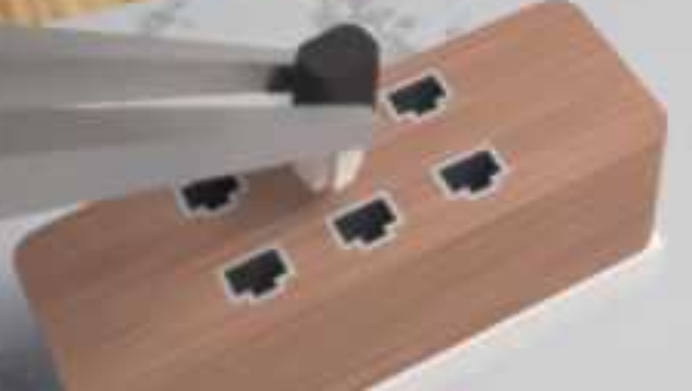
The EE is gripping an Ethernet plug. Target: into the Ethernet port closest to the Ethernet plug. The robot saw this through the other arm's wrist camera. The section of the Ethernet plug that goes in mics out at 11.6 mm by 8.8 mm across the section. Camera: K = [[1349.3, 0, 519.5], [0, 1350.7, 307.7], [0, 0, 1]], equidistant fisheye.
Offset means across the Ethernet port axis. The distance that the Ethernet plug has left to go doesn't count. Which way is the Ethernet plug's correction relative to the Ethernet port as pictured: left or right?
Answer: Right
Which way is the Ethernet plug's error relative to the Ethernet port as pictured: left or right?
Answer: Left
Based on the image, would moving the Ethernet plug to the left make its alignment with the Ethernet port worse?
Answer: Yes
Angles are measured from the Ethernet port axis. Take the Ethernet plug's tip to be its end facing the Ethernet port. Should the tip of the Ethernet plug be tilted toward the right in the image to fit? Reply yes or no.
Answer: yes
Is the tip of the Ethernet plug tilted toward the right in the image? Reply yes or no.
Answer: no
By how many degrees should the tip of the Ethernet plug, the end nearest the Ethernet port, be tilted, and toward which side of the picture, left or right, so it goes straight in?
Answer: 10° to the right
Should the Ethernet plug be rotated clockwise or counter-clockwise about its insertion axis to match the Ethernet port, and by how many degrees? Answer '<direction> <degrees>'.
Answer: clockwise 13
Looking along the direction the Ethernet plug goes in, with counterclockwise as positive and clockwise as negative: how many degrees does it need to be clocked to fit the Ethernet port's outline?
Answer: -13°
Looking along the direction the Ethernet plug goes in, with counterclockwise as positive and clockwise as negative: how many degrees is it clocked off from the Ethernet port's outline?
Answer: 13°
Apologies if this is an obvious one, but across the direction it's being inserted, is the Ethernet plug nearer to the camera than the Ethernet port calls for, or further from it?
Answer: further
